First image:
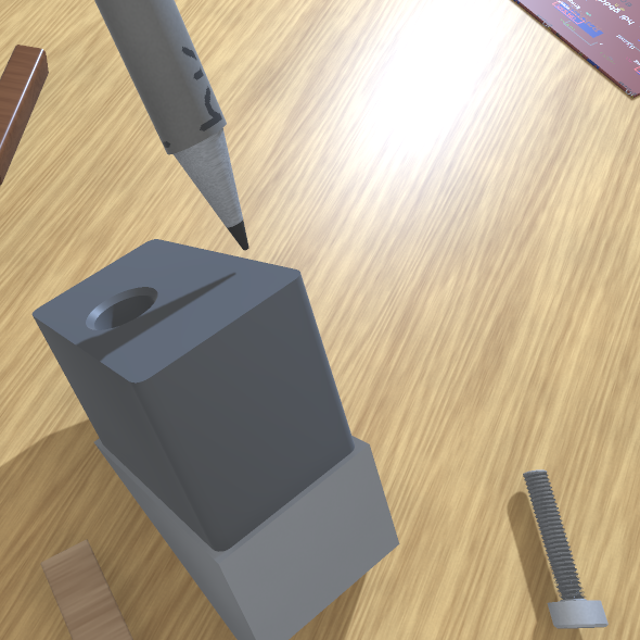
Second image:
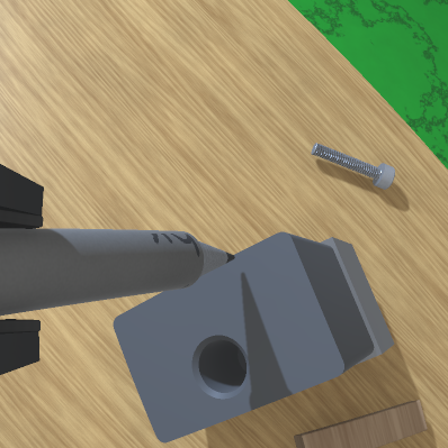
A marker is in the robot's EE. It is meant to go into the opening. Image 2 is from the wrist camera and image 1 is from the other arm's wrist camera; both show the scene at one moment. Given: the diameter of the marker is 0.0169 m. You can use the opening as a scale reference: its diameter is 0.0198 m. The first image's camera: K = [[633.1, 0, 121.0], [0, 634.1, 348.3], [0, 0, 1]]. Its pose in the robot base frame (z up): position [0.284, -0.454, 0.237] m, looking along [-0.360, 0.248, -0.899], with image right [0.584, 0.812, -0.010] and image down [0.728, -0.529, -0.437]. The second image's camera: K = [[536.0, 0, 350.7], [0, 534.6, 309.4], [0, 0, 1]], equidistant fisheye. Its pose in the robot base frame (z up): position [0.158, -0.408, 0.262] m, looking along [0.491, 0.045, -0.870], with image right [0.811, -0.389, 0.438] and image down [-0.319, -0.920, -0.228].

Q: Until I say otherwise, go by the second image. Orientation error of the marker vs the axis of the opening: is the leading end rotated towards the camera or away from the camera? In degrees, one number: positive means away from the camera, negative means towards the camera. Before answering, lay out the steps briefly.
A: If it were straight, the marker would be seen about 25° from end-on
It's seen about 28° from end-on
Its back end leans 28 - 25 = 3° away from the camera, so its leading end points towards the camera
Final answer: -3
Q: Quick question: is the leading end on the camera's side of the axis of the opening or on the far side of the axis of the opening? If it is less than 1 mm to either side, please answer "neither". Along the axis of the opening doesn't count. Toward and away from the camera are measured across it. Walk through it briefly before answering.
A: The second image: leading end at [232, 257], opening at [220, 367]
The first image: leading end at [246, 249], opening at [121, 307]
Let g be the gap along the axis, d the offset away from the second image's camera, and s the offset downward in the second image
s ≈ -38.4 mm
In the second image it looks -15.5 mm out along the axis: 0.46 g + 0.87 d + 0.19 s = -15.5
In the first image it looks -0.1 mm out along the axis: 0.92 g + 0.38 d = -0.1
Solving: g = 4.8 mm, d = -12.0 mm
Final answer: Camera's side
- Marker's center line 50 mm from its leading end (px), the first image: [168, 75]
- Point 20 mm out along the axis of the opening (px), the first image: [93, 249]
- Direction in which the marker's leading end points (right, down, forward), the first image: [0.46, 0.81, 0.37]
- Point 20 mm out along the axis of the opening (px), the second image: [193, 375]
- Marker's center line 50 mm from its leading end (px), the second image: [144, 261]
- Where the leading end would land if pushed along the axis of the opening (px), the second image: [238, 257]
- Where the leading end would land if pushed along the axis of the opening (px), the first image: [251, 263]
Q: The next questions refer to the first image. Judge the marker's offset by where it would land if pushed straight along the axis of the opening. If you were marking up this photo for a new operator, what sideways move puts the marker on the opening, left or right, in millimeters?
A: Left, 39.5 mm
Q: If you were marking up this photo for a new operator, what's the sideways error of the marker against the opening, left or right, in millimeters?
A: Right, 39.5 mm
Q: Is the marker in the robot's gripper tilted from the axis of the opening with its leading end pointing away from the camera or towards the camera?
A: Towards
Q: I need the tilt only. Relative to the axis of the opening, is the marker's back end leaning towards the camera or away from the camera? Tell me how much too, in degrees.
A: Away, 4°
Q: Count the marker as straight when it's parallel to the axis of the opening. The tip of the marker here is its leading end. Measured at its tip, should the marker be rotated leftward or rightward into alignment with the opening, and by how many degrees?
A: Leftward, 4°
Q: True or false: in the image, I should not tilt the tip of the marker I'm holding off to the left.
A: False
